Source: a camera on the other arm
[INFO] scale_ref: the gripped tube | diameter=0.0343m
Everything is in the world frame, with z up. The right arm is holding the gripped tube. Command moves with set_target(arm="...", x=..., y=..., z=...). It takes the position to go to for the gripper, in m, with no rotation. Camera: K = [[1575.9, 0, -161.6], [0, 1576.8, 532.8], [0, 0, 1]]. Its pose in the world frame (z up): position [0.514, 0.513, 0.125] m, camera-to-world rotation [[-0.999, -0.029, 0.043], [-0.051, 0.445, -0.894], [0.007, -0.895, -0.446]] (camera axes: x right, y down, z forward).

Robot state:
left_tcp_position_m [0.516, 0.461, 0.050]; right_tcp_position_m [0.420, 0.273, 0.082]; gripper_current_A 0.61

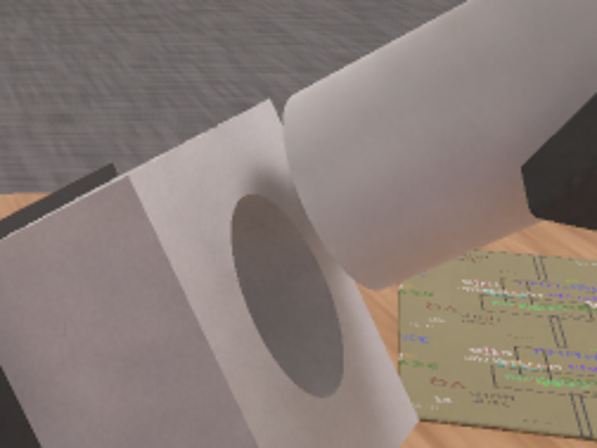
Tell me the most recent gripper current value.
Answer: 0.61 A
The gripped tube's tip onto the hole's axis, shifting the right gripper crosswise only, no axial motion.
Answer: set_target(arm="right", x=0.421, y=0.286, z=0.073)
